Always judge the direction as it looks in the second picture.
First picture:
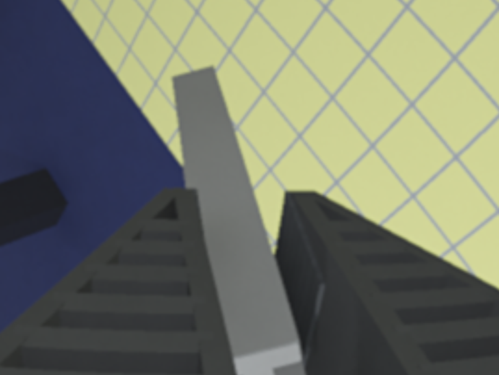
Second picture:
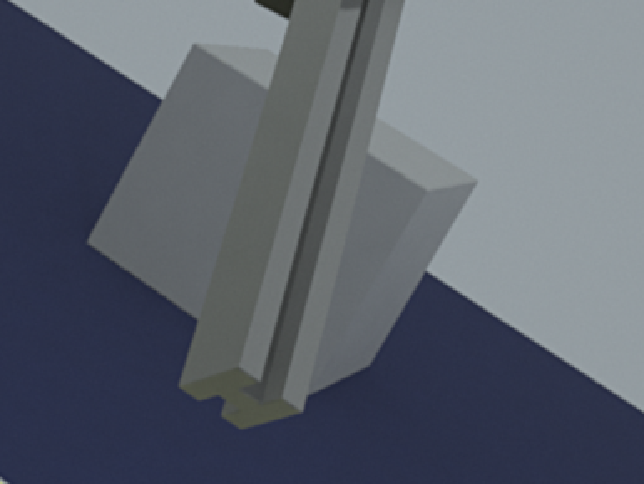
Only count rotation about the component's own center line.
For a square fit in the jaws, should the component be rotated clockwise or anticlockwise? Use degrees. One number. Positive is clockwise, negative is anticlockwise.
-18
